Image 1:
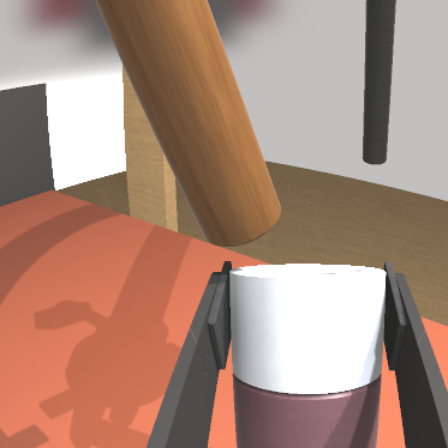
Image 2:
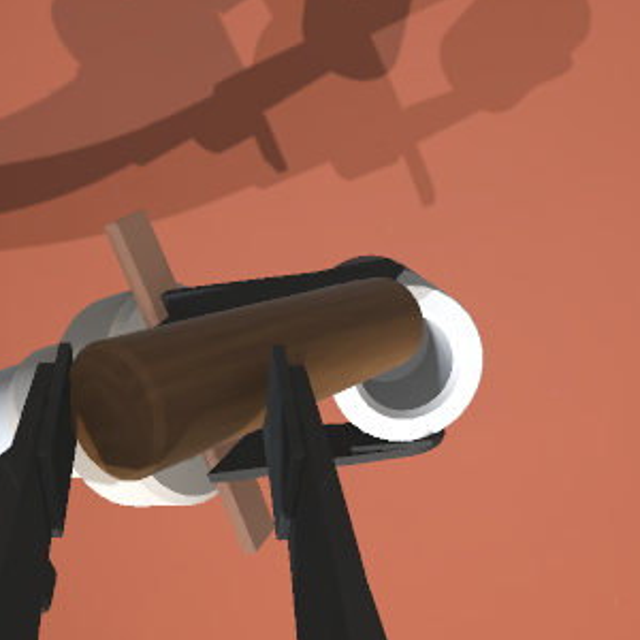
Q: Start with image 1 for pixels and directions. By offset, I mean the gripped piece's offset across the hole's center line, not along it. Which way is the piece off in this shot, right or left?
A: It's off to the left.
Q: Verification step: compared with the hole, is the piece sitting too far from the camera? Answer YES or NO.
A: NO
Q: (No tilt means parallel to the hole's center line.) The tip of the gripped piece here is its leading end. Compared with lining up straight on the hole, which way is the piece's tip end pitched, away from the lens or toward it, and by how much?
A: Away from the lens, 36°
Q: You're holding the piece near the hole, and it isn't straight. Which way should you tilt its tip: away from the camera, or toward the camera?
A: toward
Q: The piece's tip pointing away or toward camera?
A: away
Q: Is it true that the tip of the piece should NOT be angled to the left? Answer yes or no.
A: no
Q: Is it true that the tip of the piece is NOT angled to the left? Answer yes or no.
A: yes
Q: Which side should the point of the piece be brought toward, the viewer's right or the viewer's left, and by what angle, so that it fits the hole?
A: The viewer's left, 17°
